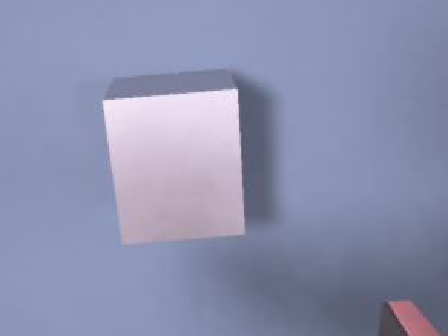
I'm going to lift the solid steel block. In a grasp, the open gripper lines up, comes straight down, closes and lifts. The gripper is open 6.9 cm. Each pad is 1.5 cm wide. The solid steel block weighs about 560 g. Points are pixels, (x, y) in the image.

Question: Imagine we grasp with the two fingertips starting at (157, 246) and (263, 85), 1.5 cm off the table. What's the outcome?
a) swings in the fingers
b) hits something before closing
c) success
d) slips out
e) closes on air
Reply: d
